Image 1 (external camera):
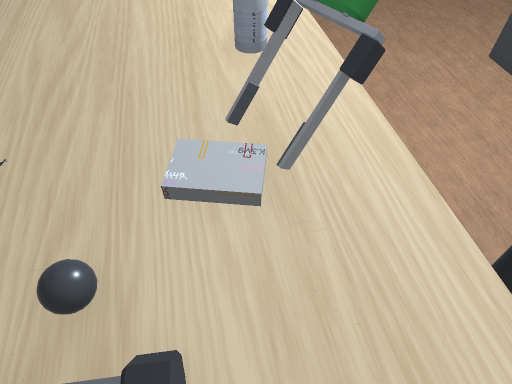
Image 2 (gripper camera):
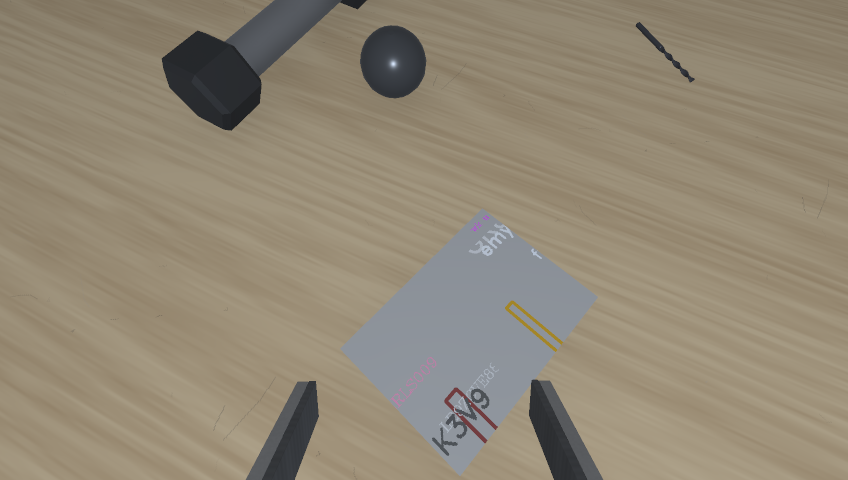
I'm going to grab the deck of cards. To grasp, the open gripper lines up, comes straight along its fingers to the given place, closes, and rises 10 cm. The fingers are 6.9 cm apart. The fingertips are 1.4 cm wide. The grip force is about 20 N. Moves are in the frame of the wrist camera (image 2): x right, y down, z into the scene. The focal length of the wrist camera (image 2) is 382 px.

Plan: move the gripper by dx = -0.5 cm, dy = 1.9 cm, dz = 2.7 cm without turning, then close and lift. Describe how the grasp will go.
A finger hits the deck of cards on the way in.

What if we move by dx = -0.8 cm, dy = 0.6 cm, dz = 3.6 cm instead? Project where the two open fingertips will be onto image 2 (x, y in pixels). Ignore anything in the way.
[321, 377] and [485, 377]
